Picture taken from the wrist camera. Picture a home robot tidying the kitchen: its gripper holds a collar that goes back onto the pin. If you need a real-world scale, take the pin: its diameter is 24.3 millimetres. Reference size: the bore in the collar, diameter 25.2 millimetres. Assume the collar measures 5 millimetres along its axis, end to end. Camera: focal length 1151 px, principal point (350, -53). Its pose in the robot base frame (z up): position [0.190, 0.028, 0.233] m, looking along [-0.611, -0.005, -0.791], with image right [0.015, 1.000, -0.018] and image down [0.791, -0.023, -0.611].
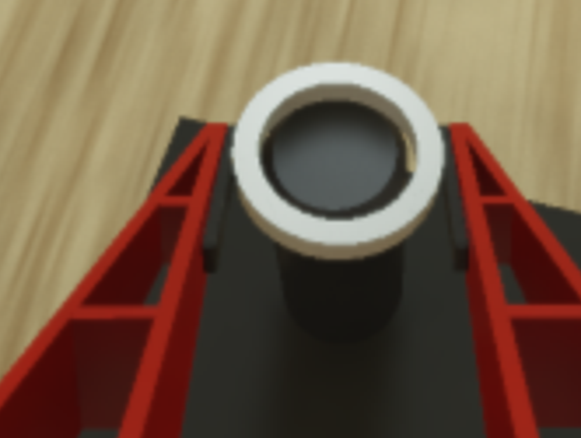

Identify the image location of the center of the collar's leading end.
(337, 165)

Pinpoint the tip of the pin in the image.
(334, 151)

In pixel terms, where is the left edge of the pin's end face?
(272, 155)

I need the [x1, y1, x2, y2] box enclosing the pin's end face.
[272, 98, 396, 209]

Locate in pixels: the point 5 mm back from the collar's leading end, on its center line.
(338, 148)

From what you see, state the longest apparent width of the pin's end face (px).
124 px

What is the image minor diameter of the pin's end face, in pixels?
111 px

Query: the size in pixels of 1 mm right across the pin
6.1

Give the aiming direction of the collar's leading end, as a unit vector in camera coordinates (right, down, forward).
[-0.04, 0.67, 0.74]

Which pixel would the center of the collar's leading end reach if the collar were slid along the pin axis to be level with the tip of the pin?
(337, 173)

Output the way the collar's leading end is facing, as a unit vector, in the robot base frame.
[0.07, -0.06, -1.00]

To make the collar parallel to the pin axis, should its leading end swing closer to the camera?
No

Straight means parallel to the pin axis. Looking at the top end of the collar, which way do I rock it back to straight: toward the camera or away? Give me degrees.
Toward the camera, 4°

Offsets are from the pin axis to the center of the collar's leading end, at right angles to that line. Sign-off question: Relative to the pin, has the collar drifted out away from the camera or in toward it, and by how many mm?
In toward the camera, 4 mm

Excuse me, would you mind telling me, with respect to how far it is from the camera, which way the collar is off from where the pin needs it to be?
Too near the camera

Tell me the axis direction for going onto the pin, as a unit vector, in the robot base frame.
[0.00, 0.00, -1.00]

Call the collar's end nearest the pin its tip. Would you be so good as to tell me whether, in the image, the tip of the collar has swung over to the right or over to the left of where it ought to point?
It has swung 4° over to the left.

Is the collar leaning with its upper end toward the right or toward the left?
Its upper end is leaning toward the right.

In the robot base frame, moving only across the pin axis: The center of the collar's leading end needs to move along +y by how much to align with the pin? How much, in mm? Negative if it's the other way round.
0
